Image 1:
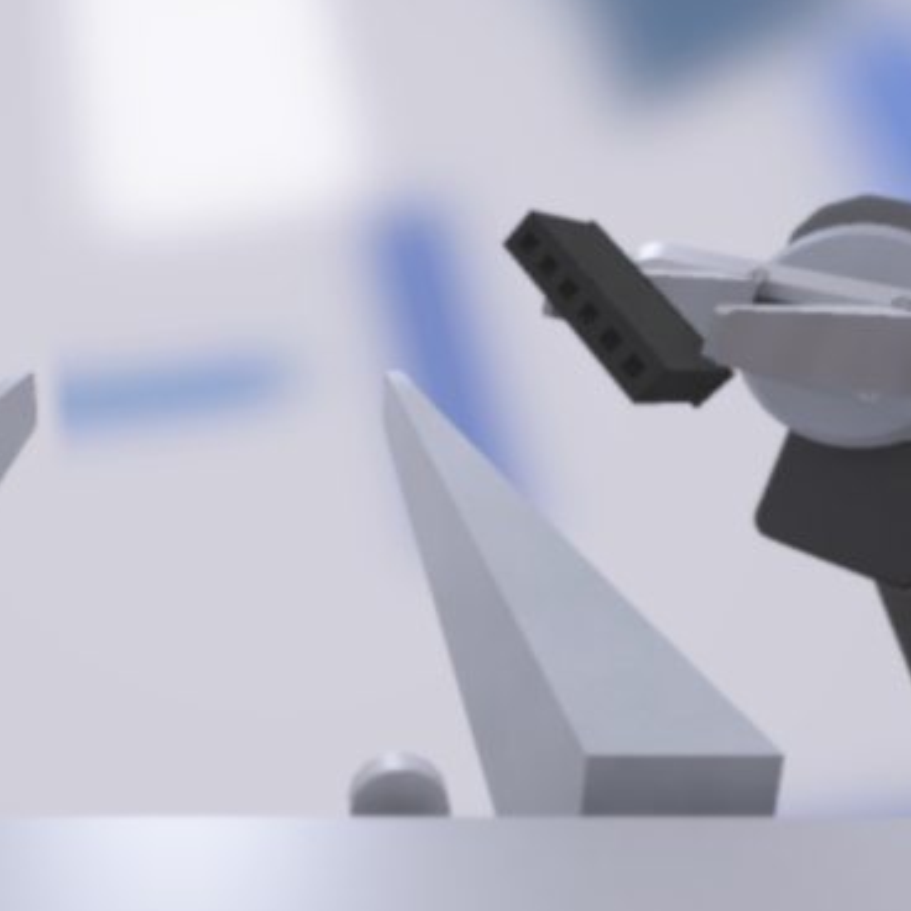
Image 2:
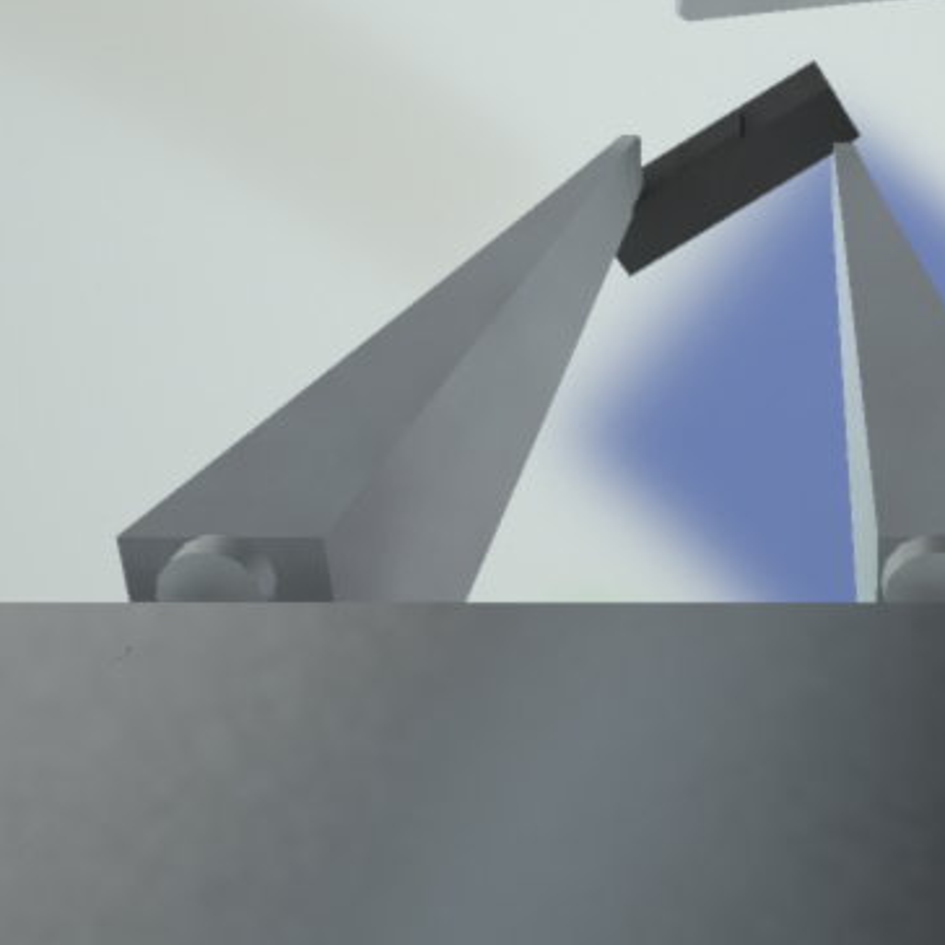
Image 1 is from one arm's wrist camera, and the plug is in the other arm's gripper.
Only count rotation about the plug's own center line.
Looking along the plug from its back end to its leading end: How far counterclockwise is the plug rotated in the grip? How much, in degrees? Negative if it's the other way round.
32
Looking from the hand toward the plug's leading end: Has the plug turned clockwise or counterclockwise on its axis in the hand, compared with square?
Counterclockwise
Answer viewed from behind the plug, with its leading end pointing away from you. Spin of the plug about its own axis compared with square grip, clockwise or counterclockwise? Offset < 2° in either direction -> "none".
Counterclockwise
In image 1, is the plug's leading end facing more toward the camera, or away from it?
Toward
